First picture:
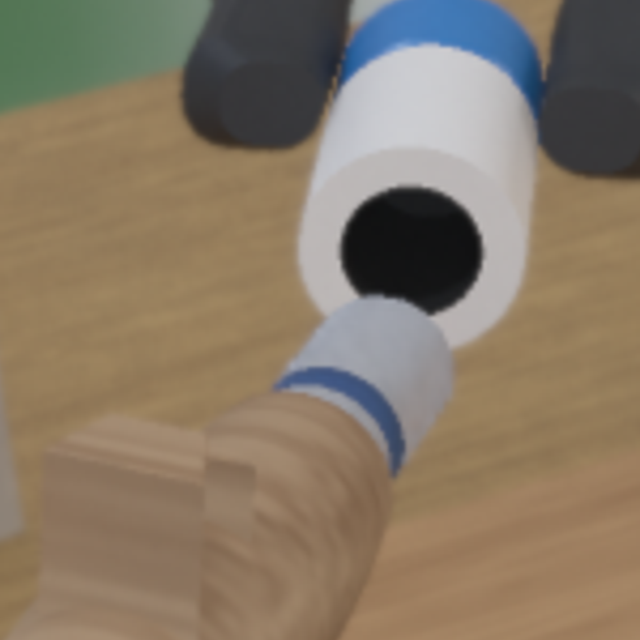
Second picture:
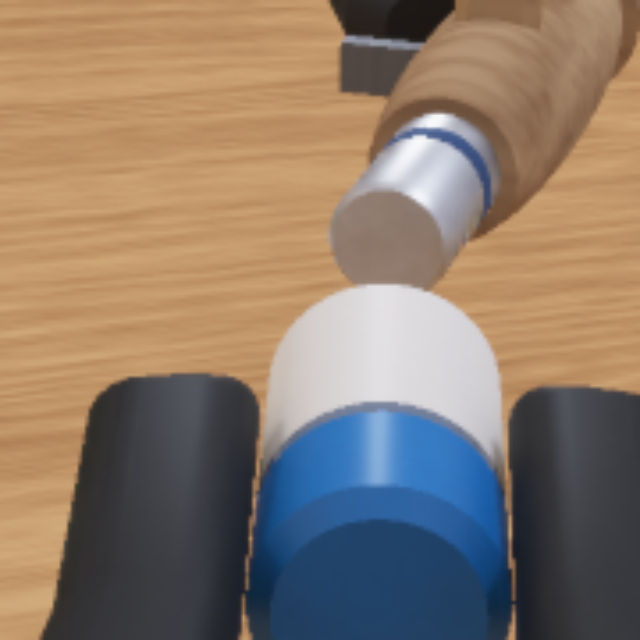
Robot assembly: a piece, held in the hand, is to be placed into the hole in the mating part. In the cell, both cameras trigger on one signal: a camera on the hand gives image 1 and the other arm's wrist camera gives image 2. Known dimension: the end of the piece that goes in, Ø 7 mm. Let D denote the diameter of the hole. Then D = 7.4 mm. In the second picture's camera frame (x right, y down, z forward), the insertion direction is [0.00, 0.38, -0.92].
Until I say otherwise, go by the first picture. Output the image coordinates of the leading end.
(389, 358)

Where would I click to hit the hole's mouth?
(411, 252)

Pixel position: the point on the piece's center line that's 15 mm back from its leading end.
(284, 499)

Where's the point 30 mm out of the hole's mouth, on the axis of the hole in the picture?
(361, 525)

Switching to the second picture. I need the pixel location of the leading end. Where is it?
(387, 244)

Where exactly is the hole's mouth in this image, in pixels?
(384, 391)

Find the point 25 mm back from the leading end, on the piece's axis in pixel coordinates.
(484, 114)

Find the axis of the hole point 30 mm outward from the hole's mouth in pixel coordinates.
(389, 185)

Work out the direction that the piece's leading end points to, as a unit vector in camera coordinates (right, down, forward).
[-0.23, 0.34, -0.91]

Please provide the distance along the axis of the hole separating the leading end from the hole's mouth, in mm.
16.1 mm

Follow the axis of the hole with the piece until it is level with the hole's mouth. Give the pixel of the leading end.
(384, 361)

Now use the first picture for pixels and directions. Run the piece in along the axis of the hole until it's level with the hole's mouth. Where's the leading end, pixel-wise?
(414, 222)

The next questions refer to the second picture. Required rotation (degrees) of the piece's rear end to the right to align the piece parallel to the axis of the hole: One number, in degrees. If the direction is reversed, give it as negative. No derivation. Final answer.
-13

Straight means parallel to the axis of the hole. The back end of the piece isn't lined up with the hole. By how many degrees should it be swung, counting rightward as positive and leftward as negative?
-13°

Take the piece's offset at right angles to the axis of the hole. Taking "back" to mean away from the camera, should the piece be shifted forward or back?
back

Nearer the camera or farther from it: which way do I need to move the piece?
Farther from it.

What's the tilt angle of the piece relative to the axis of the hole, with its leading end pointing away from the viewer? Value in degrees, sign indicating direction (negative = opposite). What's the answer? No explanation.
-2
